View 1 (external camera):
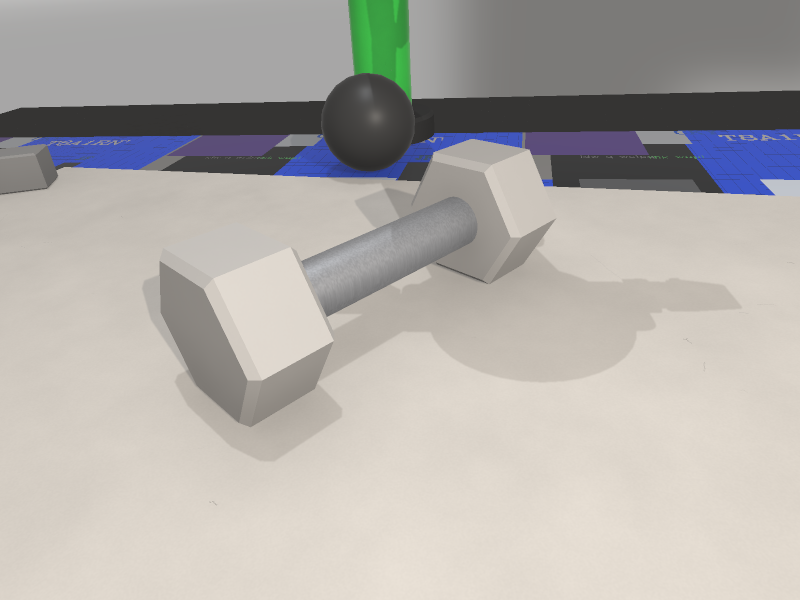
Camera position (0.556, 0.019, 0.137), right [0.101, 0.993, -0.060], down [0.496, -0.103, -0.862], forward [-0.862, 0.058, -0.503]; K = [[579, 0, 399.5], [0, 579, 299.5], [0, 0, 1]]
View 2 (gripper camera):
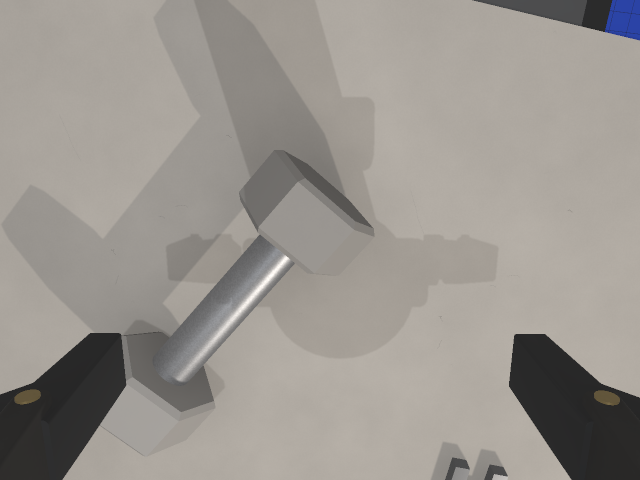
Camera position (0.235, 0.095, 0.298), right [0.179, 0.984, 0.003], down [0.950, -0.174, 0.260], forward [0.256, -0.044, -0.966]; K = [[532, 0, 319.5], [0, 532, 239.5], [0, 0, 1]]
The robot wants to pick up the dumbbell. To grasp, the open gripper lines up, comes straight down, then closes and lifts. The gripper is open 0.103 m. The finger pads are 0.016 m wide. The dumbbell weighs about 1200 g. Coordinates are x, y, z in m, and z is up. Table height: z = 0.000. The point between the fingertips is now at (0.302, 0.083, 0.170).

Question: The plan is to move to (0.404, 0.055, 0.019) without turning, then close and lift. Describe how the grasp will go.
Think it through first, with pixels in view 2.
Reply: Open fingertips: (215, 398) and (389, 399)
Their height above the table: 0.019 m
Way in: a finger hits the dumbbell at (188, 418).
Answer: A finger hits the dumbbell on the way in.

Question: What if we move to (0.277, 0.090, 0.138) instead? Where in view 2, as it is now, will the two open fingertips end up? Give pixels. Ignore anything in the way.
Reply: (161, 235) and (490, 235)
